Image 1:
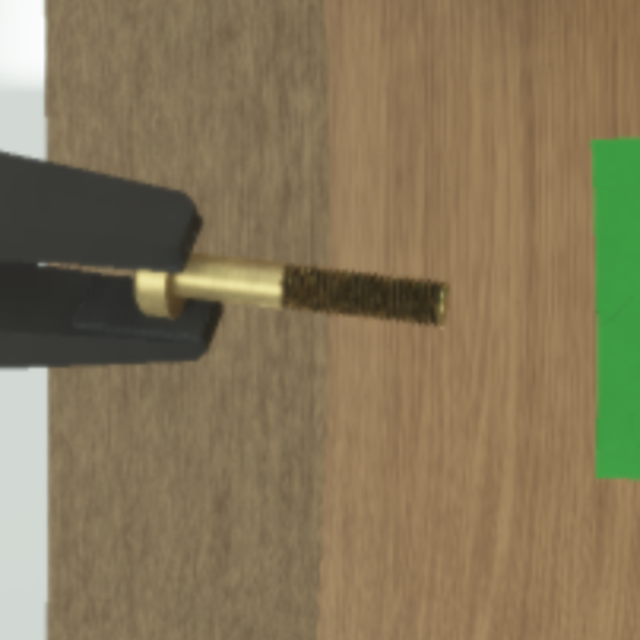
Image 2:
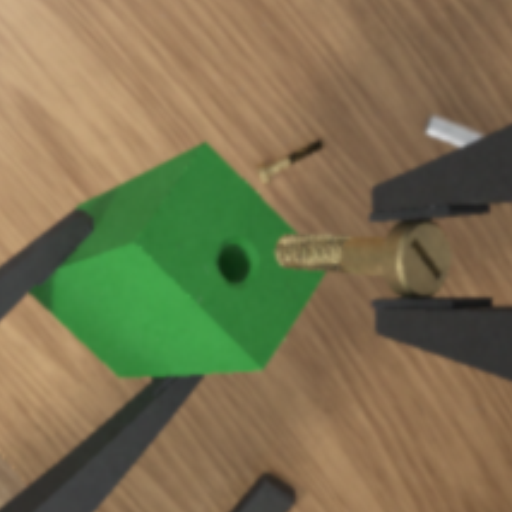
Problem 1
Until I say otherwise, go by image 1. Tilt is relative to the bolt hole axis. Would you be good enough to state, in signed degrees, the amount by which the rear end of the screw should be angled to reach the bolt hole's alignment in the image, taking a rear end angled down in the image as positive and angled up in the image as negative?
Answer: +7.4°
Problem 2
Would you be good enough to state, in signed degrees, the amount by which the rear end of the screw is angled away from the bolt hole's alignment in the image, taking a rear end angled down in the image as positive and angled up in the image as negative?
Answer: -7.4°
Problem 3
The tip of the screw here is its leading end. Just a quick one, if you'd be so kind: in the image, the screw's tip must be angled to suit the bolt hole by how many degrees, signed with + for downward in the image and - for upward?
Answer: -7.4°
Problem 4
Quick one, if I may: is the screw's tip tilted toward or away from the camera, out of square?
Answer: Away
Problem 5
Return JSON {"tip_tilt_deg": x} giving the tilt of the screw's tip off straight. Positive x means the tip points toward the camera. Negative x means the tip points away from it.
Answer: {"tip_tilt_deg": -5.9}
